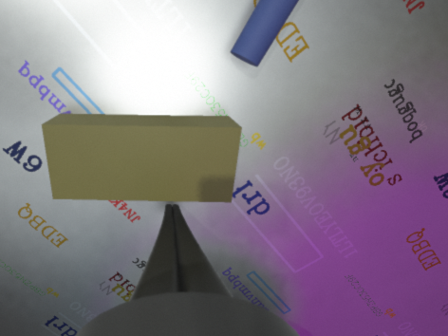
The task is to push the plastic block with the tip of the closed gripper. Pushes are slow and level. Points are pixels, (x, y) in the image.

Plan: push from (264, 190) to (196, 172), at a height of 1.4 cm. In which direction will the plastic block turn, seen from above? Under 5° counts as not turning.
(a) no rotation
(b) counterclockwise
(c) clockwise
a
